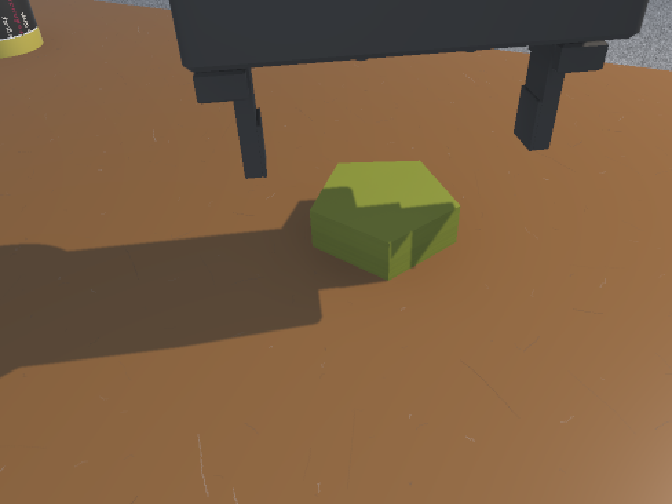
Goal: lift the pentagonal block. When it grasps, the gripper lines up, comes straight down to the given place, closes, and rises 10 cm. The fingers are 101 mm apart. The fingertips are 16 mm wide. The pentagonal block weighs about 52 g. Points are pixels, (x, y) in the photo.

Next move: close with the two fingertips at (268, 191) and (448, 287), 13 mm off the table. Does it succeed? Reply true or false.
true
